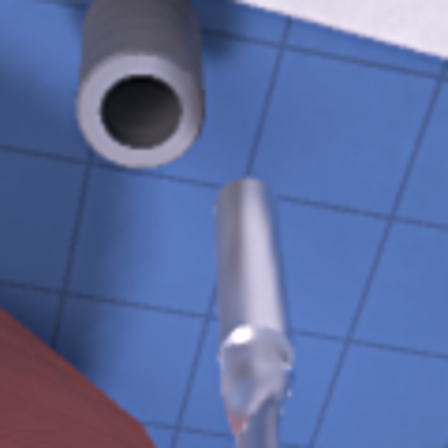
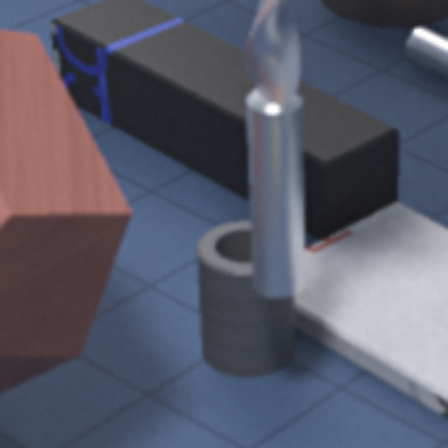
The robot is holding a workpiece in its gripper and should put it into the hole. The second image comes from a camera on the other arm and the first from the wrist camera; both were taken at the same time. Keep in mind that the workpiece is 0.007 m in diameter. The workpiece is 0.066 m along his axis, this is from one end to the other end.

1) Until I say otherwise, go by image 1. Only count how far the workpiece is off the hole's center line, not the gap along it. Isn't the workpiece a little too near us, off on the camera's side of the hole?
No

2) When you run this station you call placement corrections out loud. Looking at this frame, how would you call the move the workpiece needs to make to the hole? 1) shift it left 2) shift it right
1
